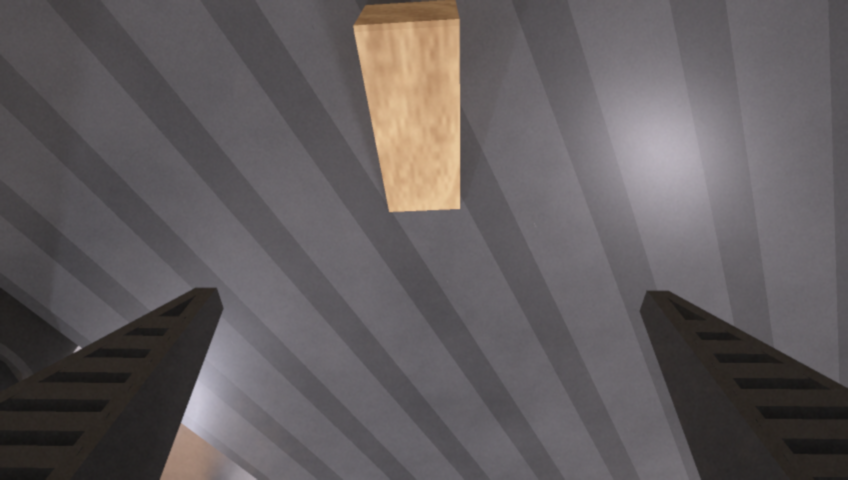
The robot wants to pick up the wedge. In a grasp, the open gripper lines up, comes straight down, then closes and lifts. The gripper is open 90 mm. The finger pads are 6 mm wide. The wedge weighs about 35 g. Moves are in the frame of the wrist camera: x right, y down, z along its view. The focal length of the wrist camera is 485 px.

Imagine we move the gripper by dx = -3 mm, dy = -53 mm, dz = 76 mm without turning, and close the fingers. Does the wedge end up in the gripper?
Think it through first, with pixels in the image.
Open fingertips: [299, 131] and [542, 132]
Their height above the table: 31 mm
Way in: clear.
Between the pads: nothing. They close 8 mm short of it.
Answer: No.
